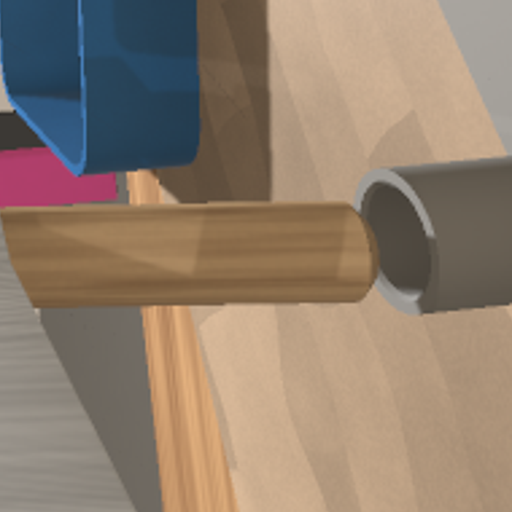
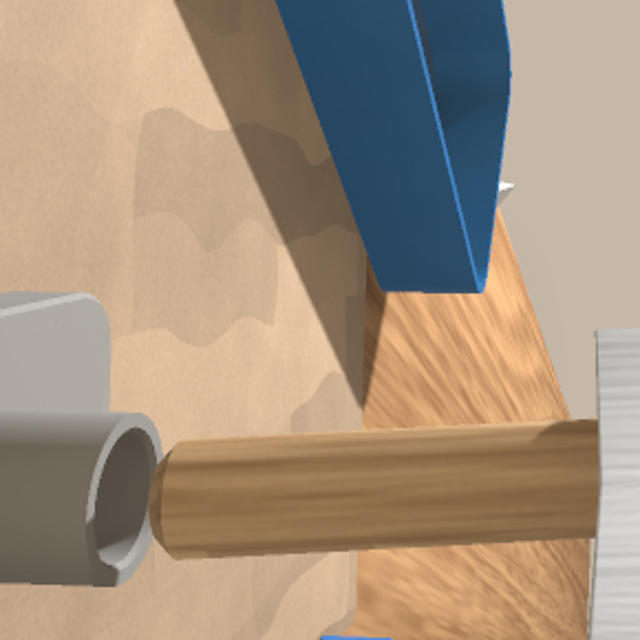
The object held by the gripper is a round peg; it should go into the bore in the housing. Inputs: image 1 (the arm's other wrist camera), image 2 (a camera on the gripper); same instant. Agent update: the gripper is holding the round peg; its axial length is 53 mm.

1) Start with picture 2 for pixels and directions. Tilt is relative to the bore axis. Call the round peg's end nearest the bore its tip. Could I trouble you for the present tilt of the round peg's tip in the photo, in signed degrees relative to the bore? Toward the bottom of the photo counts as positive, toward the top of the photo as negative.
+4°

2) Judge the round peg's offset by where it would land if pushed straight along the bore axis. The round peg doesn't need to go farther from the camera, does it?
Yes, it does.

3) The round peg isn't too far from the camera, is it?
No, it isn't.

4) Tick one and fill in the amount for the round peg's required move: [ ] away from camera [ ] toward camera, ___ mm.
Away from camera, 1 mm

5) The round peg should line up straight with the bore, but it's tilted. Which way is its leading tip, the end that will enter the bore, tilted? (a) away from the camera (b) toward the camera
b
